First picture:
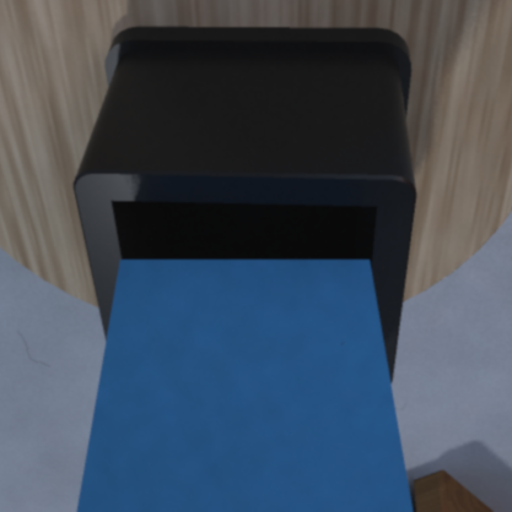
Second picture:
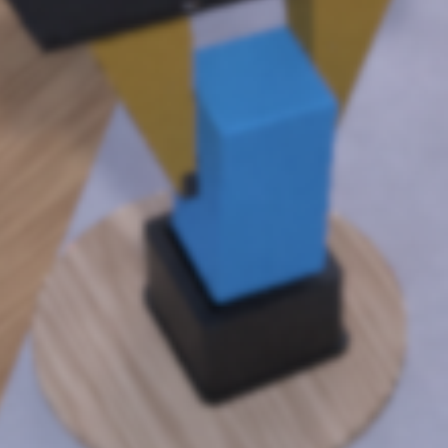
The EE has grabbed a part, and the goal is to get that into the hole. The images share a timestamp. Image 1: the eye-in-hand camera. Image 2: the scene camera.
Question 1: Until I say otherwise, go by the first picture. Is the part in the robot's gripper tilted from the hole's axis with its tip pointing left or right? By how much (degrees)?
left, 4°
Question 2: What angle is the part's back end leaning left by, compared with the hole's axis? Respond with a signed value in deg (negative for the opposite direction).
-4
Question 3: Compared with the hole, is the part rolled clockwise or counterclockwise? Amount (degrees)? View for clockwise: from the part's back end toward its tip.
clockwise, 2°
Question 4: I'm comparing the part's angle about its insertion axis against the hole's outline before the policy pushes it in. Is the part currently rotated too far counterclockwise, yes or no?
No.
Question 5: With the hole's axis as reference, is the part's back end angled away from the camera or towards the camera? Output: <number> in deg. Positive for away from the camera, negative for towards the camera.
-1
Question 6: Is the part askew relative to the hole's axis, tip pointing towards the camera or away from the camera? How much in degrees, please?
away, 1°
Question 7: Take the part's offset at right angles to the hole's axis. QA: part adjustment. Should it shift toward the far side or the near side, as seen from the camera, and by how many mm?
Near side, 4.1 mm
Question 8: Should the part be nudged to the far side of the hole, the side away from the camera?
No
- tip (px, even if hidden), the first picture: (244, 335)
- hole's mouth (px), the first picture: (246, 294)
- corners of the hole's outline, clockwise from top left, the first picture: (111, 200), (377, 206), (361, 374), (140, 366)
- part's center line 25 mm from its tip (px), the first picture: (244, 491)
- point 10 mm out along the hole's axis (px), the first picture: (241, 348)
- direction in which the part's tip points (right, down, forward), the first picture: [0.00, -0.61, 0.79]
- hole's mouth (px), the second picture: (242, 247)
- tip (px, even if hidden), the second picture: (247, 248)
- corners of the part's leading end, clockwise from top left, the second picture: (177, 226), (274, 197), (318, 270), (219, 300)
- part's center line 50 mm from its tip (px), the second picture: (253, 125)
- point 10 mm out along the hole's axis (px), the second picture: (241, 225)
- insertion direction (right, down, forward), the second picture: [0.01, 0.64, 0.77]
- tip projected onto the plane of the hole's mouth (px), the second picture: (247, 257)
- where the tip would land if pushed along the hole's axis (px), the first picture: (246, 313)
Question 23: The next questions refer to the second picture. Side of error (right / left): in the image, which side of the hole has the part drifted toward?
Right
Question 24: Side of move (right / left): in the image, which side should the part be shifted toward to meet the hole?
Left
